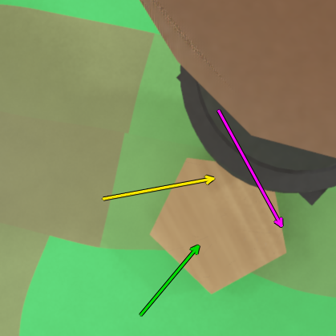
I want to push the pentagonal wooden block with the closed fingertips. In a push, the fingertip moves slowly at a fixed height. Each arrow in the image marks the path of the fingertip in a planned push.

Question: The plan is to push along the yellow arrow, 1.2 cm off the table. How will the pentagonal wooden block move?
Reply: It slides, and turns clockwise by about 20° (seen from above).
